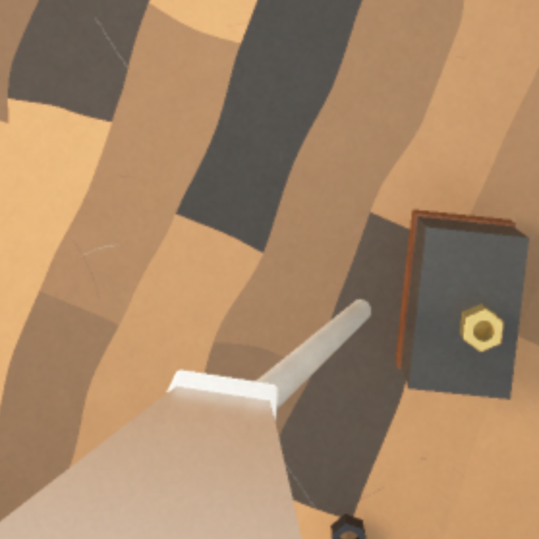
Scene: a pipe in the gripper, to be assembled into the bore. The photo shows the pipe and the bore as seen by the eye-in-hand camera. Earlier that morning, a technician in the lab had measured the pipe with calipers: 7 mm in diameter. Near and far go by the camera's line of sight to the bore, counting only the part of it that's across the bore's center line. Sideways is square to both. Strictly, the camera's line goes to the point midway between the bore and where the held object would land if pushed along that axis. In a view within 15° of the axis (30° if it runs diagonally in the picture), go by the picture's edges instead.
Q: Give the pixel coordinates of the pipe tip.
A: [360, 310]
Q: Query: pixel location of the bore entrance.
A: [483, 331]
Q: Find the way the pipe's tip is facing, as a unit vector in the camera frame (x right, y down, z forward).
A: [0.27, 0.08, 0.96]
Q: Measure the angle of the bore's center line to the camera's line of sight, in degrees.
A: 22.7
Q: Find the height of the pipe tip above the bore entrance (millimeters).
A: 3.3
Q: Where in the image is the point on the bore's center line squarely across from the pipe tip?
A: [486, 334]
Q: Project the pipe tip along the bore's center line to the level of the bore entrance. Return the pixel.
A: [360, 307]
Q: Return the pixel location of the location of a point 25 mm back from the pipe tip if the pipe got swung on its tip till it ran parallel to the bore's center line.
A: [366, 336]
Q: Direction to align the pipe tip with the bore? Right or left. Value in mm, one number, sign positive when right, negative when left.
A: 34.6
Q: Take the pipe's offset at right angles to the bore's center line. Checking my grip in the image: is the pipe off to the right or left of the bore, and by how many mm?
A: Left, 34.6 mm
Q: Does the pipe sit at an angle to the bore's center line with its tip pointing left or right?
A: Right
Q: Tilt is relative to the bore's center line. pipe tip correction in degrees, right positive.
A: -11.0
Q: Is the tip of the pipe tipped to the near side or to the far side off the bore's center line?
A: Far side
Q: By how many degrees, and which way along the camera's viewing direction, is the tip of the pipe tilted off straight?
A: 13.0° away from the camera
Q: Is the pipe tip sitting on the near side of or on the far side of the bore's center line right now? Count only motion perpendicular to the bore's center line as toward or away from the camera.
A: Near side
